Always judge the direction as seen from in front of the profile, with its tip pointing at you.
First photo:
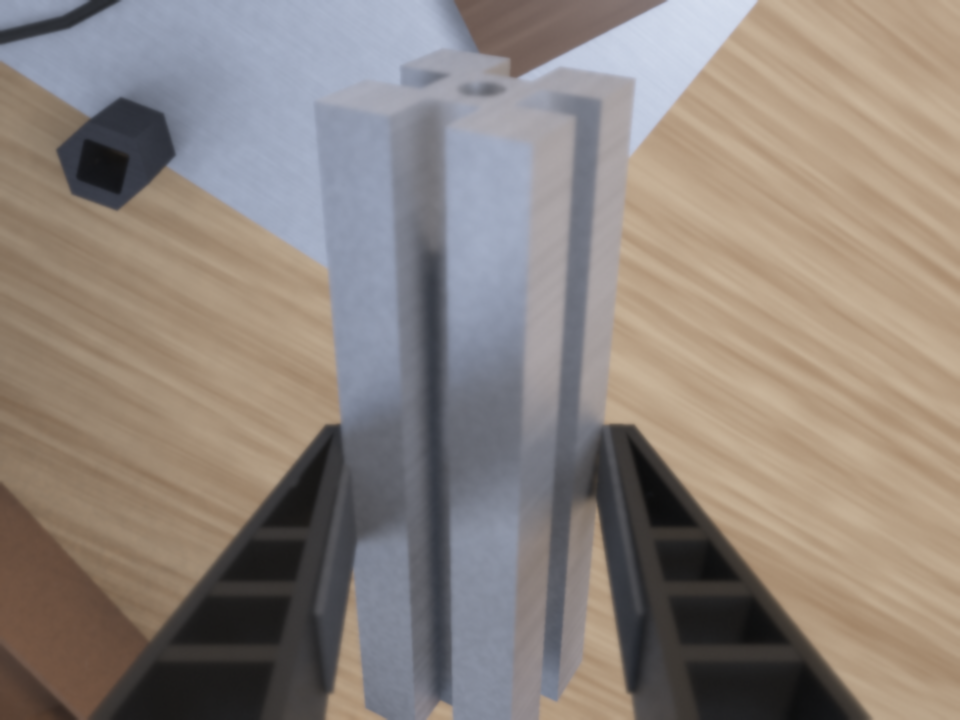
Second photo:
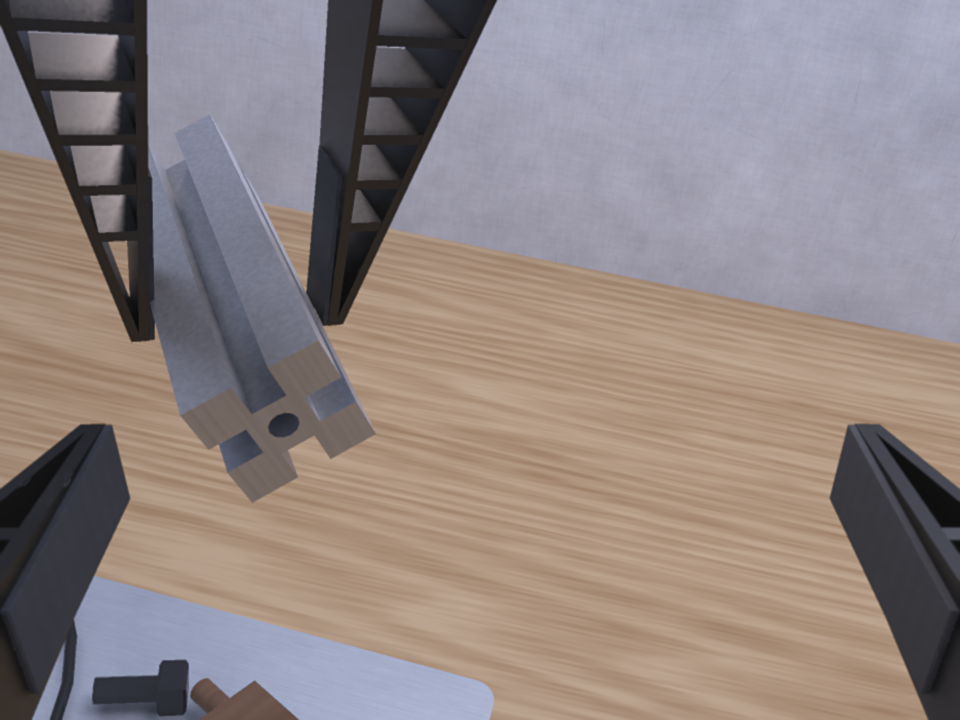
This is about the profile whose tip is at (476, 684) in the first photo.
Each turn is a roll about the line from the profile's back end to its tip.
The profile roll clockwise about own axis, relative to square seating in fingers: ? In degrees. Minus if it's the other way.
-30
